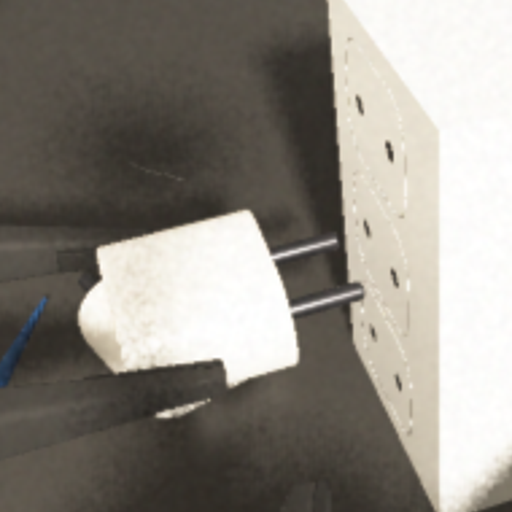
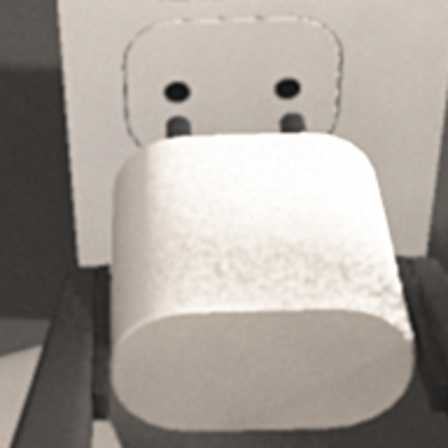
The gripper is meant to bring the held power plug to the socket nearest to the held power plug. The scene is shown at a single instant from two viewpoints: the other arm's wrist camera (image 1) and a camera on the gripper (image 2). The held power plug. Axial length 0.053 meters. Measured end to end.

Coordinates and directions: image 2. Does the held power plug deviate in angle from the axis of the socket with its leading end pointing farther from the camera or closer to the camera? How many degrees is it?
closer, 2°
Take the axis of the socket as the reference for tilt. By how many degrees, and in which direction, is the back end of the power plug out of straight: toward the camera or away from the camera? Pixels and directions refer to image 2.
2°, away from the camera
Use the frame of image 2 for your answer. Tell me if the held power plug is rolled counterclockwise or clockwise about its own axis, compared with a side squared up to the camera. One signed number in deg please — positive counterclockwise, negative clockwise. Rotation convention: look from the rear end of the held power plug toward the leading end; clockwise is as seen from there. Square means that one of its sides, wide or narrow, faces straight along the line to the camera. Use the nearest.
-6
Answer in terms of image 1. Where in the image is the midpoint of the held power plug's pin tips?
(349, 264)
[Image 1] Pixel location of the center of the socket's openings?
(380, 252)
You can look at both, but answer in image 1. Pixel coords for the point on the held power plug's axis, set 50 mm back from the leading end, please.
(131, 323)
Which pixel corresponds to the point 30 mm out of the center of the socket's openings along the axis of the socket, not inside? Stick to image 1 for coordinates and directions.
(252, 284)
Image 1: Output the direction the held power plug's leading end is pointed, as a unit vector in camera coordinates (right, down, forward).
[0.94, -0.26, 0.22]
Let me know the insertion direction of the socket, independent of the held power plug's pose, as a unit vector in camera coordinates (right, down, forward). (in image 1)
[0.94, -0.25, 0.24]
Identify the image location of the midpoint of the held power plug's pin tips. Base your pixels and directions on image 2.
(234, 122)
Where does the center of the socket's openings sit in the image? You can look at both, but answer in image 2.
(232, 90)
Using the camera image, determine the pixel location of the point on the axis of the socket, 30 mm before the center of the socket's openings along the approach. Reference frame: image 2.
(246, 205)
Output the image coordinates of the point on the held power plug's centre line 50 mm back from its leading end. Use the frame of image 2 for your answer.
(260, 354)
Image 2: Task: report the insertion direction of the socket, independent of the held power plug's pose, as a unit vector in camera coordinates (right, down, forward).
[-0.01, -0.55, 0.83]
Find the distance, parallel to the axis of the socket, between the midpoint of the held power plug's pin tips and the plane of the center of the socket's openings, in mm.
7.4 mm
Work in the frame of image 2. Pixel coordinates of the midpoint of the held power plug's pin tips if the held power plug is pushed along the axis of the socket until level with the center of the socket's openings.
(231, 96)
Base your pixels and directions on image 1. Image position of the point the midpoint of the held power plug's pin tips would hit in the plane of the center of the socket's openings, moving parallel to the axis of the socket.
(380, 256)
